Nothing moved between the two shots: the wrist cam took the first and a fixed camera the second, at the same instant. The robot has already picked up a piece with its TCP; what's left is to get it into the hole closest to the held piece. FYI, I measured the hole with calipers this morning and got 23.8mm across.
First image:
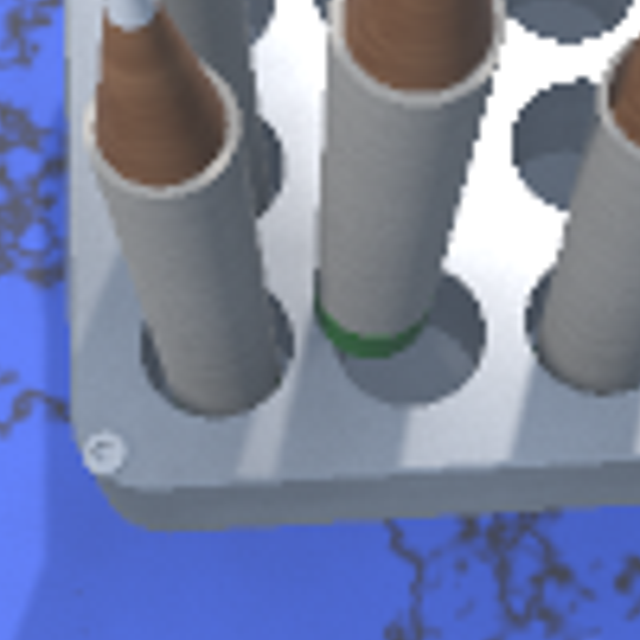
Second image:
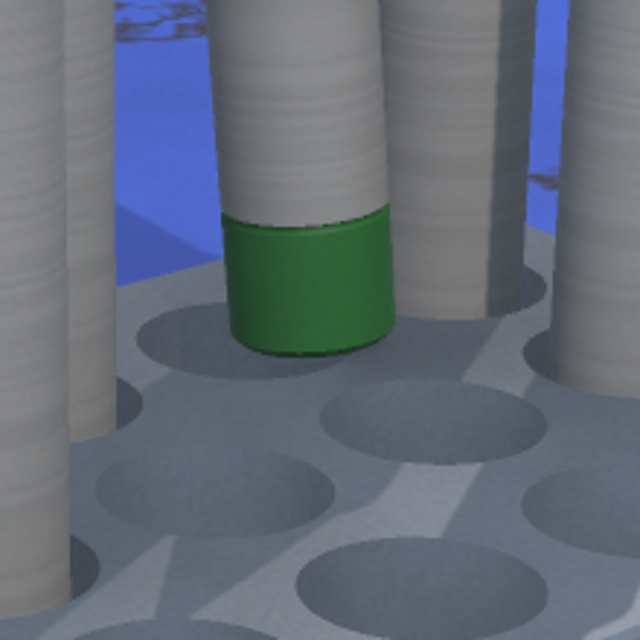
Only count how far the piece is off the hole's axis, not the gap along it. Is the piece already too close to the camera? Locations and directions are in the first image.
No
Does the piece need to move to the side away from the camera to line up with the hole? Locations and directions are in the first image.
No
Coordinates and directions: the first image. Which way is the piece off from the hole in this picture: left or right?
left
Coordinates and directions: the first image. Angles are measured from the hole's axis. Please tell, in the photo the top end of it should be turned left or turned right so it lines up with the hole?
left
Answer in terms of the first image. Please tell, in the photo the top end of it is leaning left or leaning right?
right
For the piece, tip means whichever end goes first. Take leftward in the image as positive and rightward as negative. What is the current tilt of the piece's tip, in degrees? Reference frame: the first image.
3°
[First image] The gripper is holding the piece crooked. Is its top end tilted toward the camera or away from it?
toward
